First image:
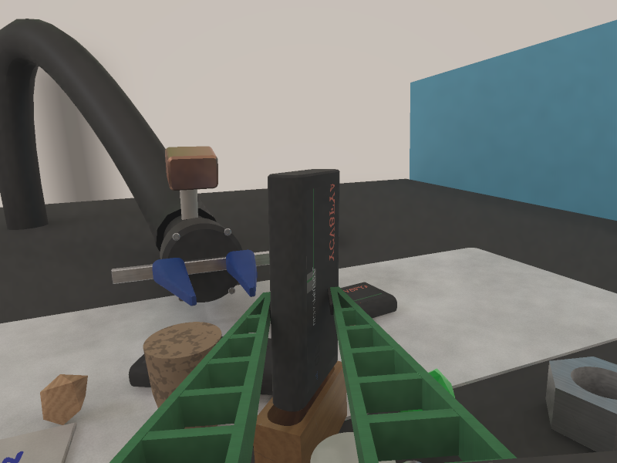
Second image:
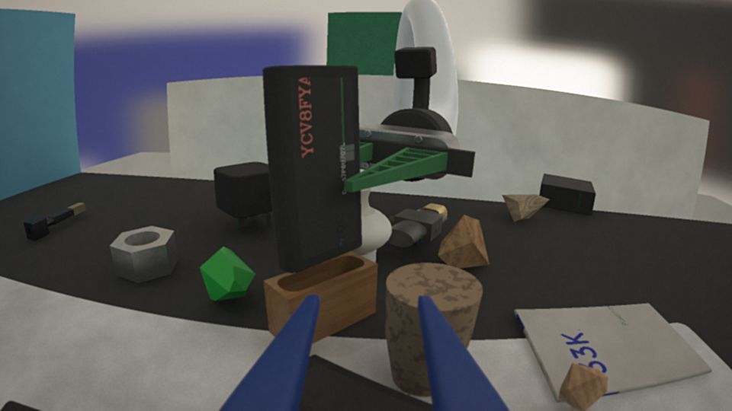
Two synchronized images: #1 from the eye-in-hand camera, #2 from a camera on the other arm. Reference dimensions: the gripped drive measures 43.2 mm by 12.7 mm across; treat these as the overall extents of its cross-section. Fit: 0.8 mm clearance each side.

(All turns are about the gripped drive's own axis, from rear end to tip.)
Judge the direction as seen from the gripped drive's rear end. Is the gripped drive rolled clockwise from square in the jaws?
Yes

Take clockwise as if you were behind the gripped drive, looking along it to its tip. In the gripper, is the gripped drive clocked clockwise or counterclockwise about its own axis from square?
Clockwise

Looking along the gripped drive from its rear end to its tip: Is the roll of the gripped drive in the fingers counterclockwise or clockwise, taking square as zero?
Clockwise

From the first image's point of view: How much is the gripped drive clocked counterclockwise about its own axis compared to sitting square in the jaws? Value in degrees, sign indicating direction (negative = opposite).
-24.2
